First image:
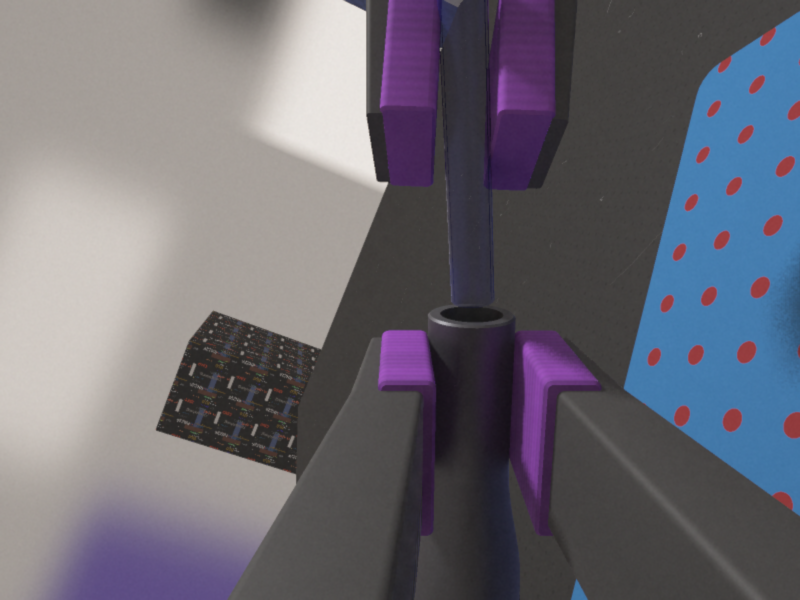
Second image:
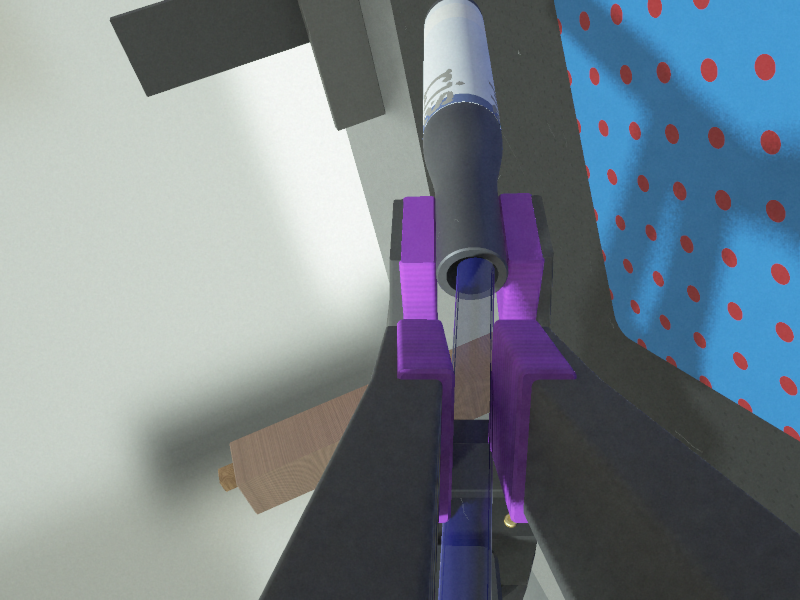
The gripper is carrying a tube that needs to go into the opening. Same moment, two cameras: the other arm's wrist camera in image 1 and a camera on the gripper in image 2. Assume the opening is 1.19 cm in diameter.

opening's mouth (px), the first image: (471, 314)
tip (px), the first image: (472, 300)
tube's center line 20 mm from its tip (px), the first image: (469, 197)
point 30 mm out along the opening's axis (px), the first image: (476, 150)
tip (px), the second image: (475, 269)
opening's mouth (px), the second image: (472, 275)
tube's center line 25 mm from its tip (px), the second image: (472, 366)
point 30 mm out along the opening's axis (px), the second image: (480, 380)
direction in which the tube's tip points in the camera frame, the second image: [0.10, -0.79, 0.60]
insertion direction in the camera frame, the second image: [0.04, -0.71, 0.71]
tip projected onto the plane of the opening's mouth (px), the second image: (475, 264)
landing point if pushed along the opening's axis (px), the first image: (472, 309)
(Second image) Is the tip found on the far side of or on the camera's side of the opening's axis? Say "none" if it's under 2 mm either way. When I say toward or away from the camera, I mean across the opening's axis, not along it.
camera's side
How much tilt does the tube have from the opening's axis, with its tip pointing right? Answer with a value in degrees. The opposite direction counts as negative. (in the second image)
+5
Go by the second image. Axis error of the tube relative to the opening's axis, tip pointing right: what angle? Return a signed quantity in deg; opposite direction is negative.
+5
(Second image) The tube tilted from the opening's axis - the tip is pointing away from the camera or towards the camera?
towards
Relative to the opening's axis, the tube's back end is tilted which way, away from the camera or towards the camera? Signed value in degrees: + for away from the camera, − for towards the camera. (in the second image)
+7
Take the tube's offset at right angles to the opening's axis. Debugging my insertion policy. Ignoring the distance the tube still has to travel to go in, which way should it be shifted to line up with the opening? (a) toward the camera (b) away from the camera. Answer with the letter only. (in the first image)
a
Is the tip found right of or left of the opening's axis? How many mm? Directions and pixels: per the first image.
right, 0.2 mm
